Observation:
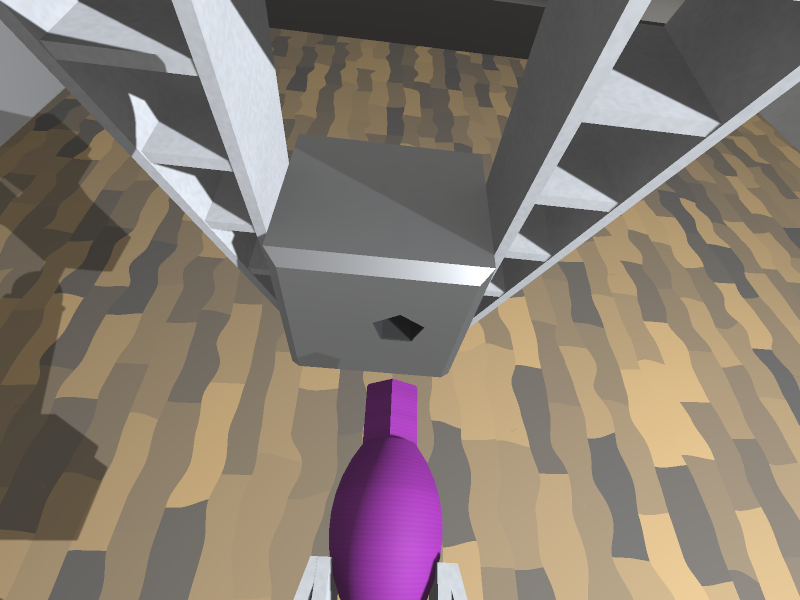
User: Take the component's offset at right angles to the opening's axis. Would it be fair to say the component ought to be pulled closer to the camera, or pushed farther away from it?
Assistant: pulled

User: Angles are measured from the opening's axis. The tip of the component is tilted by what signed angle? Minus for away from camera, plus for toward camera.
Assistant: +4°

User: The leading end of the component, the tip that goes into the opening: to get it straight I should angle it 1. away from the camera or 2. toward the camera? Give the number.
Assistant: 1

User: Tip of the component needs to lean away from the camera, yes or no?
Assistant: Yes

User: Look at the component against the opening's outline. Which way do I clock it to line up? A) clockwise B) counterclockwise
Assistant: A

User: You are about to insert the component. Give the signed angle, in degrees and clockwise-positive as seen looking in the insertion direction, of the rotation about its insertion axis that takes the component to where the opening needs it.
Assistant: +5°
